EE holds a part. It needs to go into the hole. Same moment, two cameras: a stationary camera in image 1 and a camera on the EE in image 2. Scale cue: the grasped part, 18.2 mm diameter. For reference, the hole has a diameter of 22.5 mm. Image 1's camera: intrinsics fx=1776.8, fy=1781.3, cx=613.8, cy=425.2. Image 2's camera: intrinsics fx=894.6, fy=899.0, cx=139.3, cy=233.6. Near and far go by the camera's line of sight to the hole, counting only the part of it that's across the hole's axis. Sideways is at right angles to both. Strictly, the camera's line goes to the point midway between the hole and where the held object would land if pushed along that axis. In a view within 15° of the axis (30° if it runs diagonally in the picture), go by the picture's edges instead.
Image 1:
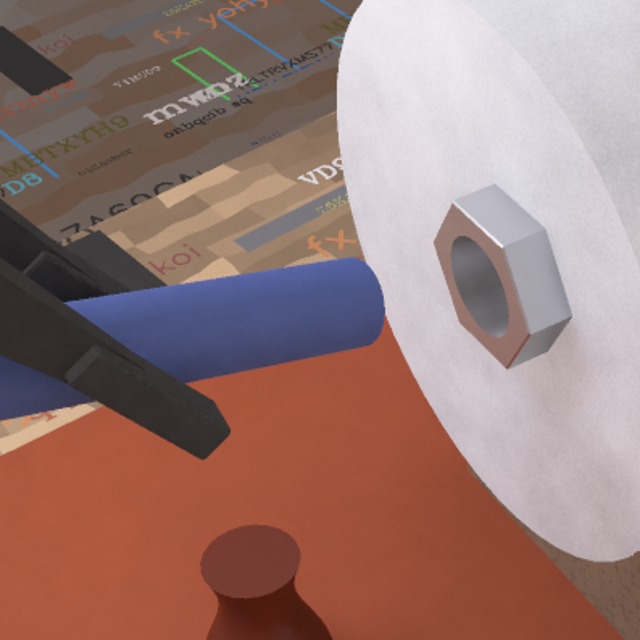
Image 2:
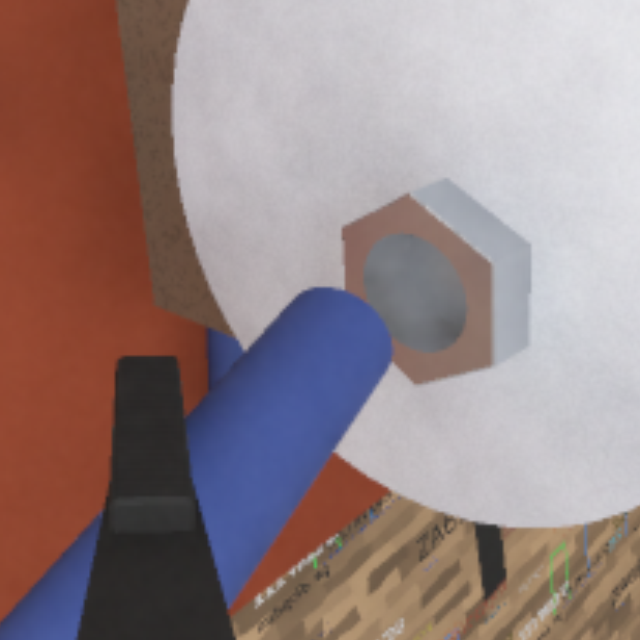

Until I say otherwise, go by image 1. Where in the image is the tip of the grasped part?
[356, 302]
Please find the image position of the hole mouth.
[479, 286]
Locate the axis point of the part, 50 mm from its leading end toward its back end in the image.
[136, 342]
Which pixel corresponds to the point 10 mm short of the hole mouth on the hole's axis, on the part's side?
[438, 304]
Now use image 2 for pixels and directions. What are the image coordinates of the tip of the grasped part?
[336, 338]
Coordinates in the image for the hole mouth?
[412, 293]
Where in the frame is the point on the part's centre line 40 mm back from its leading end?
[211, 498]
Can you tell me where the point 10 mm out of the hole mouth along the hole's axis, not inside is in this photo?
[375, 311]
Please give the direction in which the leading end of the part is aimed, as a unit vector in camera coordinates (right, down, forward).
[0.55, -0.42, 0.72]
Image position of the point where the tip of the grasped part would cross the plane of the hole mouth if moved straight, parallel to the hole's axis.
[442, 285]
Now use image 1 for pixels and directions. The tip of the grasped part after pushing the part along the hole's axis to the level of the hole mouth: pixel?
[470, 255]
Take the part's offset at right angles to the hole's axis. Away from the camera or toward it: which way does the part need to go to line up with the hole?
away
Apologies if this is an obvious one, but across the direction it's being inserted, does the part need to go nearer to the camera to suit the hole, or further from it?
further
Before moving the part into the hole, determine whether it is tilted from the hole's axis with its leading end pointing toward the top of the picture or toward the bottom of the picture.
Down
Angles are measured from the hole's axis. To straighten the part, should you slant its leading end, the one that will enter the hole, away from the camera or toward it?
toward
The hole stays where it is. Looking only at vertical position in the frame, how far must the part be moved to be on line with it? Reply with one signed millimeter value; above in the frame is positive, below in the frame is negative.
-7 mm
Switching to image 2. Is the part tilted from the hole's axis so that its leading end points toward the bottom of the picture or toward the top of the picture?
Up
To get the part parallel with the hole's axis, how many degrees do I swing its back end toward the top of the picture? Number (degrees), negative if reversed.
16
